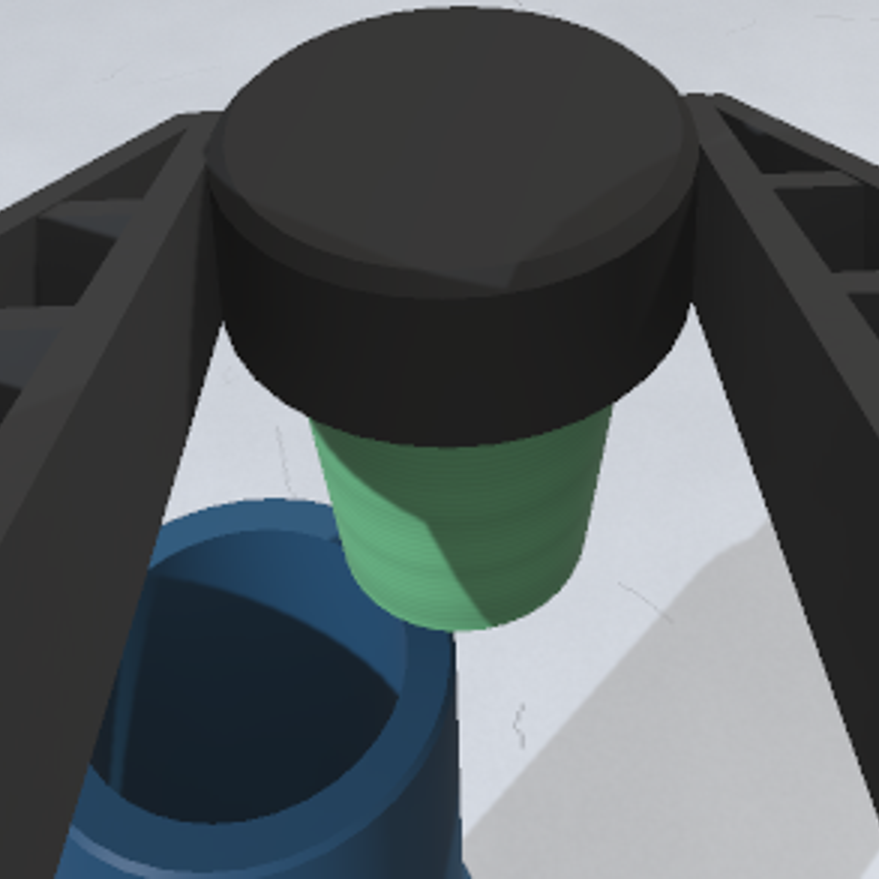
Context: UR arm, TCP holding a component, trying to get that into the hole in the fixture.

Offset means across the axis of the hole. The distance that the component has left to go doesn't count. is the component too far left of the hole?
no
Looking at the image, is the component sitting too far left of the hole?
No
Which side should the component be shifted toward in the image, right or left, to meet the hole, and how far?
Left, 14.9 mm
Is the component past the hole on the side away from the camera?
Yes
